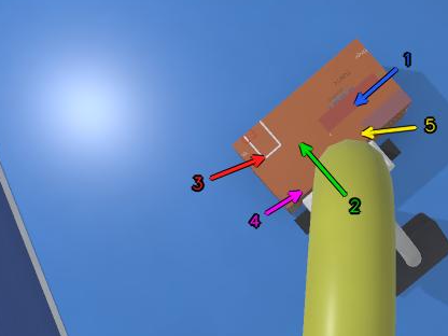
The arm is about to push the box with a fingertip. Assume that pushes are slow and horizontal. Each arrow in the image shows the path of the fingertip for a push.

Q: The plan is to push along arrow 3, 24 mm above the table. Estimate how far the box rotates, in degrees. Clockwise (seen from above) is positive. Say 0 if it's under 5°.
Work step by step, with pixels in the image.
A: The push goes from (211, 178) to (262, 157).
In the image, it goes mostly right.
The center of mass is at (322, 130).
The push's line passes through the center of mass.
Pushing right, through the center of mass, slides it with almost no turn.
Answer: 0
